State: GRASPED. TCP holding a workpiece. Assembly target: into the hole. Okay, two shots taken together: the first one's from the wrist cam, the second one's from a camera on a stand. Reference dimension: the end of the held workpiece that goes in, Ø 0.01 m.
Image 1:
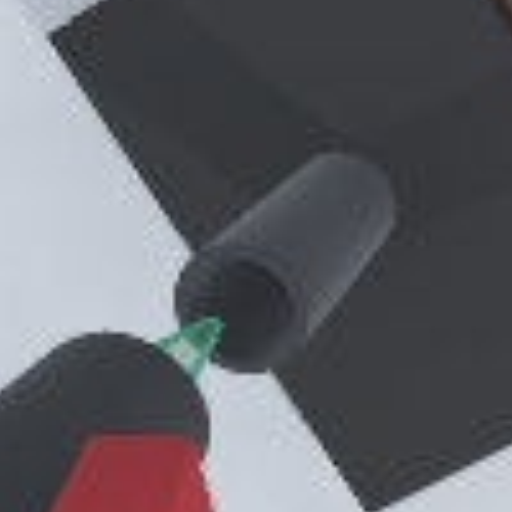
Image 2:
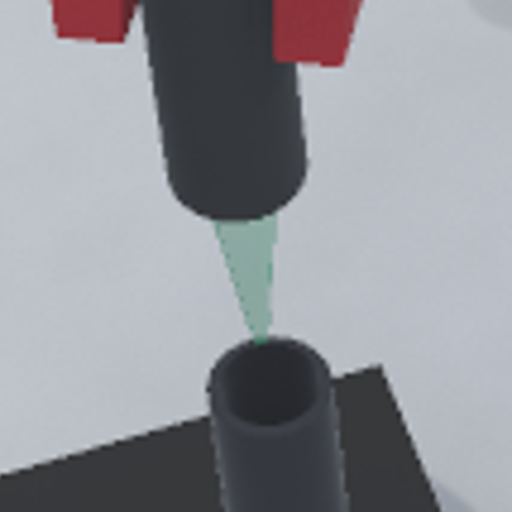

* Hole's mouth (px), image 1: (240, 311)
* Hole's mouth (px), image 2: (269, 384)
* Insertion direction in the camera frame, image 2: [0.02, 0.44, 0.90]
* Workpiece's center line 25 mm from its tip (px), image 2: (243, 212)
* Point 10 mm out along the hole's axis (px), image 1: (218, 333)
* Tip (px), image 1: (213, 324)
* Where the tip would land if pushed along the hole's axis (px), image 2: (268, 393)
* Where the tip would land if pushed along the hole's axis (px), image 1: (238, 299)
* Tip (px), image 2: (260, 339)
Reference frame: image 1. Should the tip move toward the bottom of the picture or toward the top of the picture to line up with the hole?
Down
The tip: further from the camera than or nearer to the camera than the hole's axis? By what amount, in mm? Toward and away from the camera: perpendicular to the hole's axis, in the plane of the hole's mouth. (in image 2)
Nearer, 1 mm
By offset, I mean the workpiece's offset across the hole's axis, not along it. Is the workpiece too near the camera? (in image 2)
Yes
